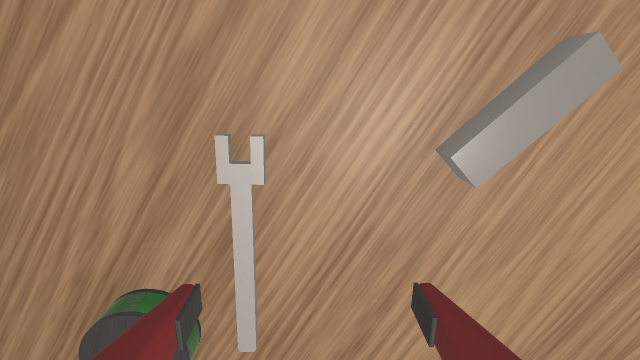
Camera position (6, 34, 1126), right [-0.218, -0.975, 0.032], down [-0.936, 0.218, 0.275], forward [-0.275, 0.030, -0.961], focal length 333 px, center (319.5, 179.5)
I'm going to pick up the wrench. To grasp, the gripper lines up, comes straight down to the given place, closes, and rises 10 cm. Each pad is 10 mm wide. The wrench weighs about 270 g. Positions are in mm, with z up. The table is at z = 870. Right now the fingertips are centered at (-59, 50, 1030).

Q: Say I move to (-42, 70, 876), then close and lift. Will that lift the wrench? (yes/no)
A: no

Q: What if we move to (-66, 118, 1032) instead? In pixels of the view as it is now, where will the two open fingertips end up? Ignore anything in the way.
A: (8, 357) and (219, 354)
